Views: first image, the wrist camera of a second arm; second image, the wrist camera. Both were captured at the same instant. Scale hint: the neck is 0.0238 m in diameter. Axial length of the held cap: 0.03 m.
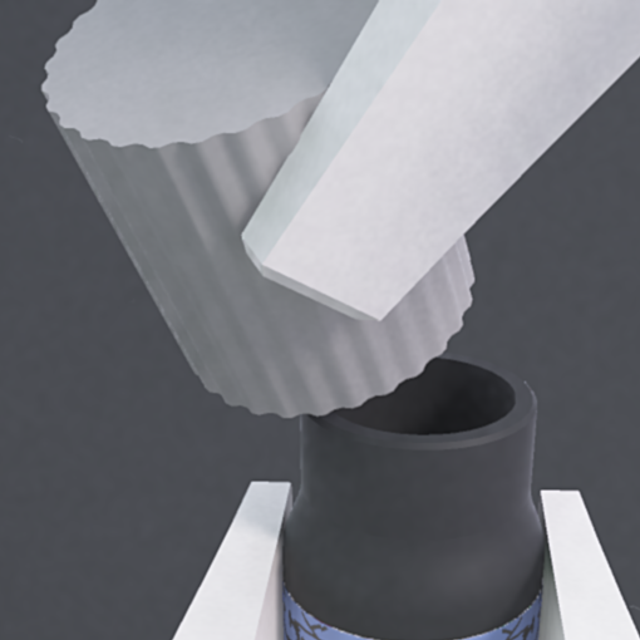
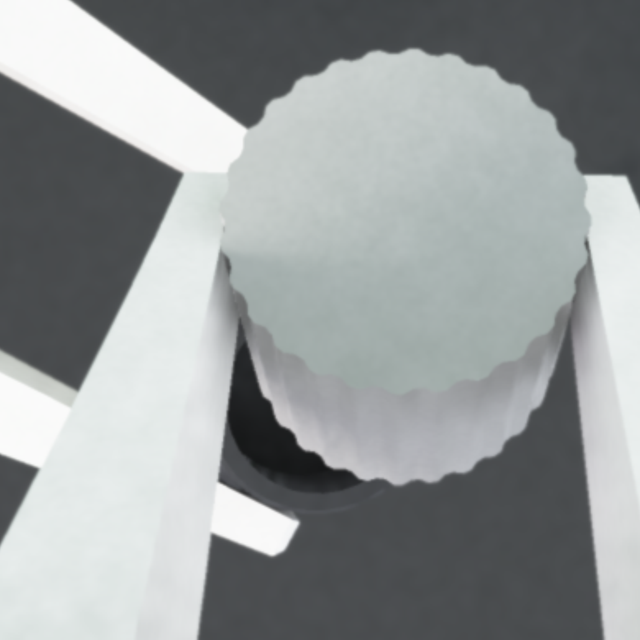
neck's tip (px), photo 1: (419, 392)
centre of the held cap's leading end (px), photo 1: (328, 303)
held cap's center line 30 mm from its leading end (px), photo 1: (219, 35)
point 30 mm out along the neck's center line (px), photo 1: (429, 85)
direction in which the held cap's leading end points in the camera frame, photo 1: [0.19, 0.62, 0.76]
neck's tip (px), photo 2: (323, 395)
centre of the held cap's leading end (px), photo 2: (405, 332)
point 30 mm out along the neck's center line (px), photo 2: (395, 450)
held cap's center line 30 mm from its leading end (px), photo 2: (406, 215)
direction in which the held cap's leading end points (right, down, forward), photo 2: [-0.05, 0.42, 0.91]
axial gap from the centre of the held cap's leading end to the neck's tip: 8.4 mm
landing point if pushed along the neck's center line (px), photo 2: (384, 323)
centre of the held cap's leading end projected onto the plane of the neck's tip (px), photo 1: (328, 381)
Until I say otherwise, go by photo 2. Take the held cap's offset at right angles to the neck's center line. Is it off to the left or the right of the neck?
right
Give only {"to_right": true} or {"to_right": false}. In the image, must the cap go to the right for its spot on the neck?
{"to_right": false}
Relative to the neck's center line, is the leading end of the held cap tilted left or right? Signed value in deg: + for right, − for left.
12.7
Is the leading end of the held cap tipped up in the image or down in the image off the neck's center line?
down
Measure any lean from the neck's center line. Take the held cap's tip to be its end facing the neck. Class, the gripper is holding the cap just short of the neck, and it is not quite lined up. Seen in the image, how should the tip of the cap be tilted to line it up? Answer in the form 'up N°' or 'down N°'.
up 24.6°
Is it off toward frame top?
Yes
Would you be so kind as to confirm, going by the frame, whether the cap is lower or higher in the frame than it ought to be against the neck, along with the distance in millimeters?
Higher, 7.0 mm
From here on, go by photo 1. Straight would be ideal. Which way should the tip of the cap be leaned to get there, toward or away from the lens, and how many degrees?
Toward the lens, 23.7°
